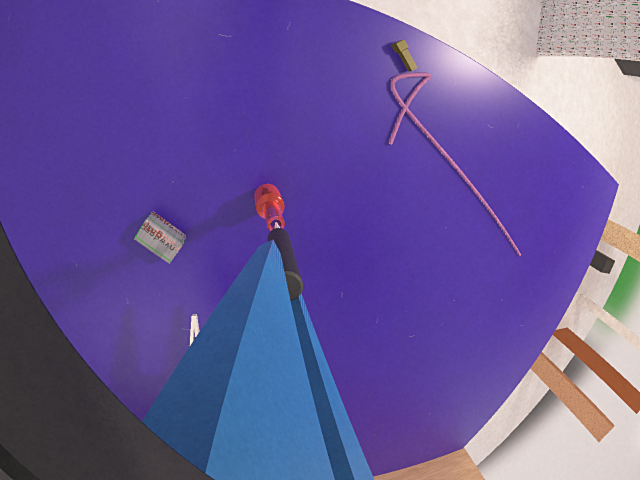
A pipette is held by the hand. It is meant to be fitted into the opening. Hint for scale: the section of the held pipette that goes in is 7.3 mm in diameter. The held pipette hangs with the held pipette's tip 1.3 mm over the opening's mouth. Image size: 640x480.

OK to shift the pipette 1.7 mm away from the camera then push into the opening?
Not yet. Tilt the pipette's tail end 2 deg right and 9 deg away from the camera, pivoting on its tip. Then make that move, and push it straight in.

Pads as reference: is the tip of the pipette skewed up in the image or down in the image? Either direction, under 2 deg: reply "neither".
neither
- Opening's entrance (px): x=276, y=224
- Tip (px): x=276, y=223
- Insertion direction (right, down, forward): [-0.25, -0.40, 0.88]
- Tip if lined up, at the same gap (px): x=276, y=225
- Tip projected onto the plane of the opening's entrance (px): x=276, y=222
